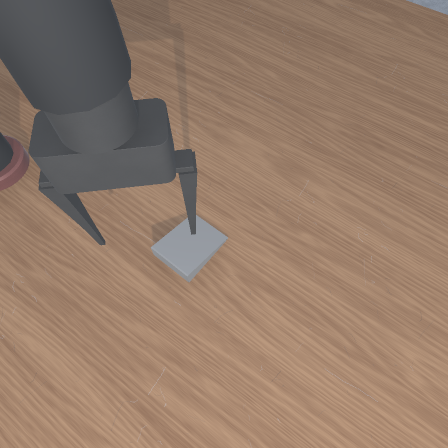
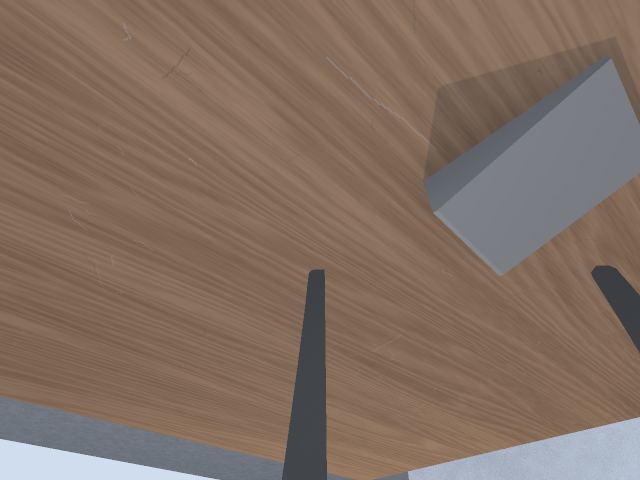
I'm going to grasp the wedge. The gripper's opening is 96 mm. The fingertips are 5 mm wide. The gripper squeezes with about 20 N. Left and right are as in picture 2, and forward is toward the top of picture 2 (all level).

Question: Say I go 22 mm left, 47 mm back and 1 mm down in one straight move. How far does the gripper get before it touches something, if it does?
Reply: All the way
